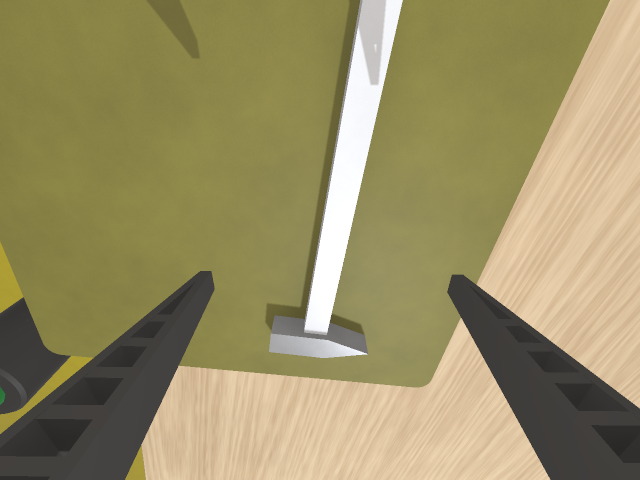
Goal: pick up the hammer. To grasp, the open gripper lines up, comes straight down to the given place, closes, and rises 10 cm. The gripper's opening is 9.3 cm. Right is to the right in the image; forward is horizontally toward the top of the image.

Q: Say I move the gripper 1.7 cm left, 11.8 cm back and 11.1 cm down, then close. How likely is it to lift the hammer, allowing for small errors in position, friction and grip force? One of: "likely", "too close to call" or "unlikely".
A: too close to call

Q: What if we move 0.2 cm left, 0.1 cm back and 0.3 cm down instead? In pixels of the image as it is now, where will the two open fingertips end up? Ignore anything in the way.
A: (211, 277) and (441, 281)

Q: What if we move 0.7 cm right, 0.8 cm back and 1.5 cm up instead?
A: (221, 321) and (479, 325)

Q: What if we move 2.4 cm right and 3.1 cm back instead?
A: (279, 337) and (489, 340)

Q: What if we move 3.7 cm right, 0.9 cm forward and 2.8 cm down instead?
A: (310, 229) and (509, 232)
